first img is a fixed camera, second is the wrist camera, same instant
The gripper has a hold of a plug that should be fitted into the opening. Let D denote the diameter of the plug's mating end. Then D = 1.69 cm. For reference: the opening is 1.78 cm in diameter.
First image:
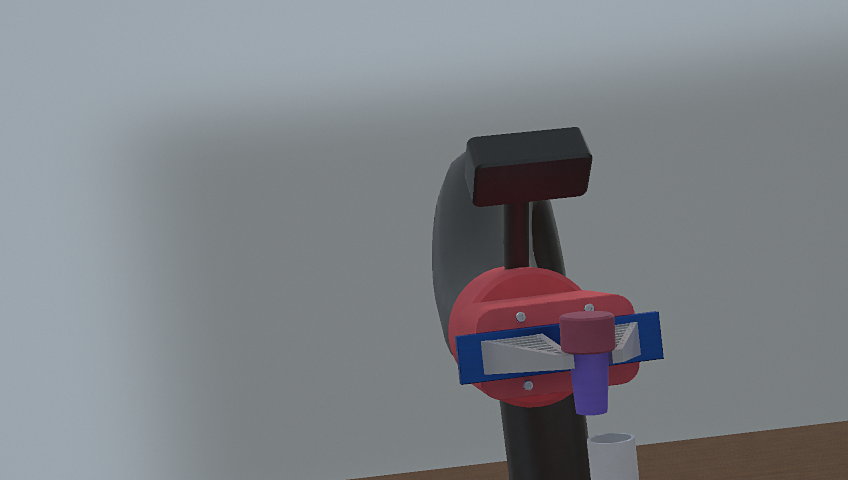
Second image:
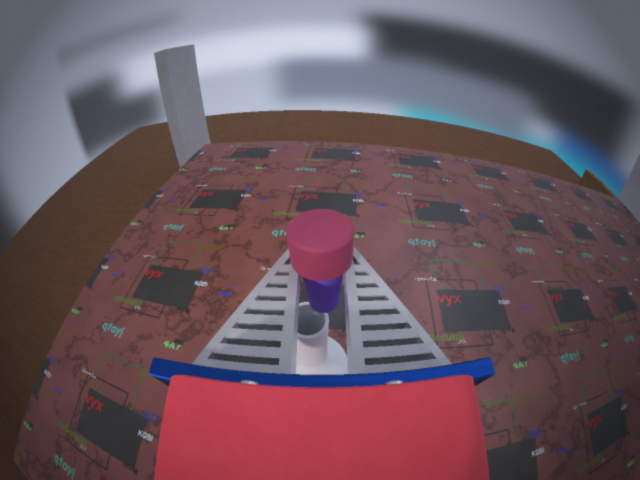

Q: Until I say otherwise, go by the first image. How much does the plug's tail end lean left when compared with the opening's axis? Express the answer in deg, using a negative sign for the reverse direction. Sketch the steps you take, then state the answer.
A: Tip at [591, 411]
30 mm back along its center line: [588, 343]
If it were straight, that would be at [584, 343]
The difference has a component of 3.3 px right
At about 2.32 px/mm, that's 3.3 / 2.32 = 1.4 mm
Its tail end leans asin(1.4 / 30) = 3° that way, so its tip points left
Final answer: -3
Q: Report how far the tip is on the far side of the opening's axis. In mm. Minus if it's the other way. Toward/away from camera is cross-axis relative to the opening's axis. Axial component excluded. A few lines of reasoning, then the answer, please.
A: The first image: tip at [591, 411], opening at [610, 438]
The second image: tip at [323, 300], opening at [307, 319]
Let g be the gap along the axis, d the offset away from the first image's camera, and s the offset to the right in the first image
s ≈ -7.0 mm
In the first image it looks 11.9 mm out along the axis: 0.98 g + 0.22 d = 11.9
In the second image it looks 8.0 mm out along the axis: 0.49 g - 0.81 d + 0.32 s = 8.0
Solving: g = 13.2 mm, d = -4.7 mm
Final answer: -4.7
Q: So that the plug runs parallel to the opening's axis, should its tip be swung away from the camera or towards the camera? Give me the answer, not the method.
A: Towards
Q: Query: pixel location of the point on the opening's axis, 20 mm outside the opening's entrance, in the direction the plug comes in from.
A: [606, 393]
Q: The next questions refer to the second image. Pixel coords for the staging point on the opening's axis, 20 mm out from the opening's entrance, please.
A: [305, 296]
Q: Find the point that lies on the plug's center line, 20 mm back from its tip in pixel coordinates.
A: [322, 271]
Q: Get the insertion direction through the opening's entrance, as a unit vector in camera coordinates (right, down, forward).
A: [0.00, 0.72, 0.69]
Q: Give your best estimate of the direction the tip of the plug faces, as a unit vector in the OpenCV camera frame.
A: [0.04, 0.75, 0.67]
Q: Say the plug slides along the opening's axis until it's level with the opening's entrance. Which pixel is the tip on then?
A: [323, 315]
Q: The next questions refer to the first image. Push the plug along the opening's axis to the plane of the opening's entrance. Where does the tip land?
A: [594, 441]
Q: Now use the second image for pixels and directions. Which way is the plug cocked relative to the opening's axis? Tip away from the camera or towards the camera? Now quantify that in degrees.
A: 2 degrees towards
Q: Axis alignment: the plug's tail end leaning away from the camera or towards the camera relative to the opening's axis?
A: Away
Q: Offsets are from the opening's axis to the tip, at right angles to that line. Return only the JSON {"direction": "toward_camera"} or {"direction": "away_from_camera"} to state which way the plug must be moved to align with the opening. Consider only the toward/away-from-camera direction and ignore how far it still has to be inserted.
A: {"direction": "toward_camera"}
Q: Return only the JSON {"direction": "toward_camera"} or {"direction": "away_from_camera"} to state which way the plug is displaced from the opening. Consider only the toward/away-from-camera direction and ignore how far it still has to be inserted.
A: {"direction": "away_from_camera"}
